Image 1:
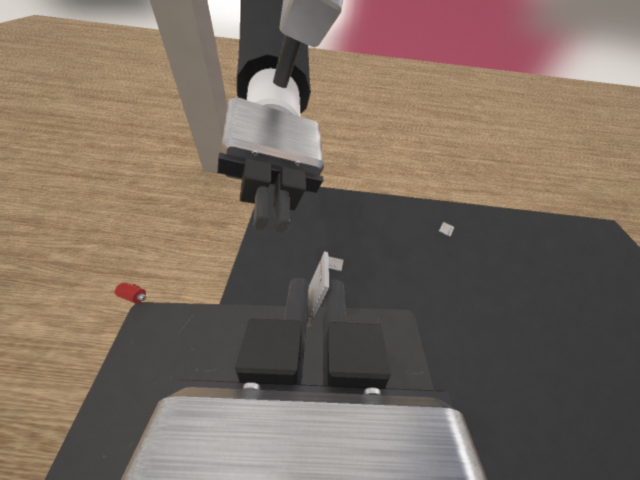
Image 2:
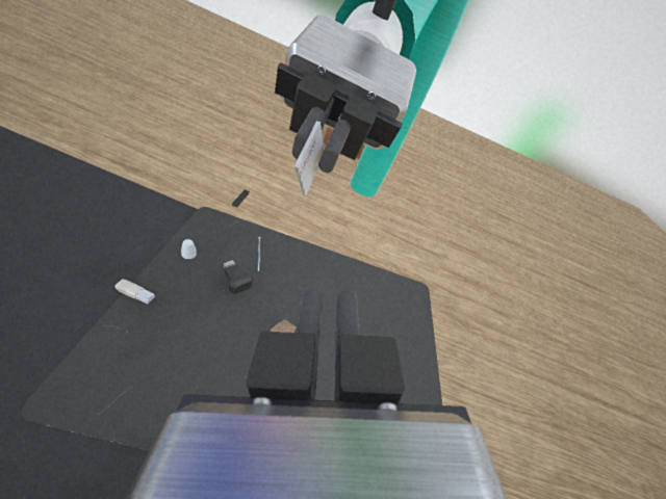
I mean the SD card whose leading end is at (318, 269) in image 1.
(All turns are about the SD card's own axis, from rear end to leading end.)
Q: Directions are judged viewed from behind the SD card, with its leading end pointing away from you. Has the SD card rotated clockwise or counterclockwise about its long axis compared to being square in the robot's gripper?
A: Clockwise
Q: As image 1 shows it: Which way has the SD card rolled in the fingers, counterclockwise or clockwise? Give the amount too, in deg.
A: Clockwise, 19°
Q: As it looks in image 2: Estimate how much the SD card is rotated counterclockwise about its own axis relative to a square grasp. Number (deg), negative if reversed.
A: 19
